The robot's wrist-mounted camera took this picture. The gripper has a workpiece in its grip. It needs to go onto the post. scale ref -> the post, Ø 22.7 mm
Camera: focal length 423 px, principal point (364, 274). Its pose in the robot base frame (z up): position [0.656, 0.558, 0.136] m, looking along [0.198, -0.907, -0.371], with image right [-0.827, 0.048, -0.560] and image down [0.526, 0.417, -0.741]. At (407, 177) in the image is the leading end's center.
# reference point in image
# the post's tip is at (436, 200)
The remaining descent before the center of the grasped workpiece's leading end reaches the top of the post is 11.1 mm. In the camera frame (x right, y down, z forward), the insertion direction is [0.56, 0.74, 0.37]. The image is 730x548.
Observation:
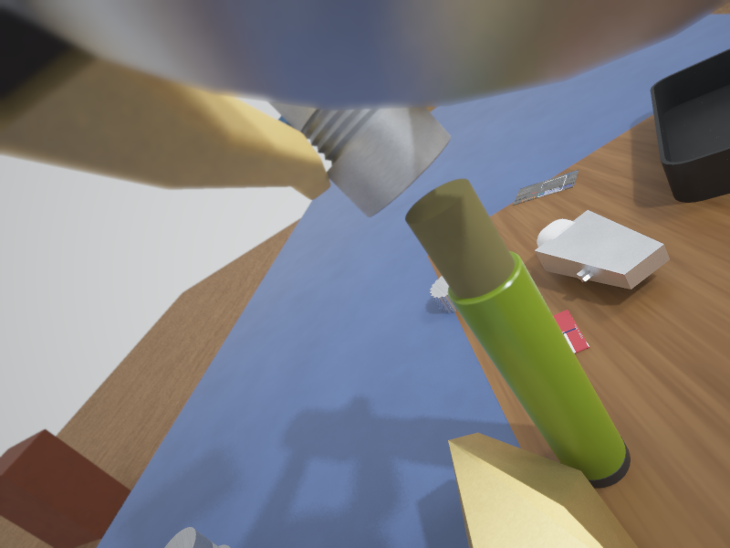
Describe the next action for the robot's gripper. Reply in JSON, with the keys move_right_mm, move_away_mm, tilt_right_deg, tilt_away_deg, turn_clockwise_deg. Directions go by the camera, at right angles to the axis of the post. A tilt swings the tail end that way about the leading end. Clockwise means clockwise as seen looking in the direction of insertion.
{"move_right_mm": 3.6, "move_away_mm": 0.0, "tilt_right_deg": 10, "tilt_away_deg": -8, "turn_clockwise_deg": 0}
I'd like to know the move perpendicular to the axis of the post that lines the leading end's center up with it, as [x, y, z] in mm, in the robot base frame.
[-3.6, 0.1, 0.0]
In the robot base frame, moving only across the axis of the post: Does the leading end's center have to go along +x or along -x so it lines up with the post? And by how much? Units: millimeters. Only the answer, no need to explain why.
-x, 3.6 mm
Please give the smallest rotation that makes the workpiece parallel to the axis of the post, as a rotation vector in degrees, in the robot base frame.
[-8, -10, 0]
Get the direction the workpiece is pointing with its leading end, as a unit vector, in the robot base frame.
[-0.18, 0.13, -0.97]
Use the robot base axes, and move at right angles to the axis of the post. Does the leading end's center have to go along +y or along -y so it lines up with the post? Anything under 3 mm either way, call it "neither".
neither
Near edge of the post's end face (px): (443, 211)
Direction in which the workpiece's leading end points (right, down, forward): [0.70, 0.68, 0.21]
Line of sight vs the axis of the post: 70.9°
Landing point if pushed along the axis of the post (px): (426, 207)
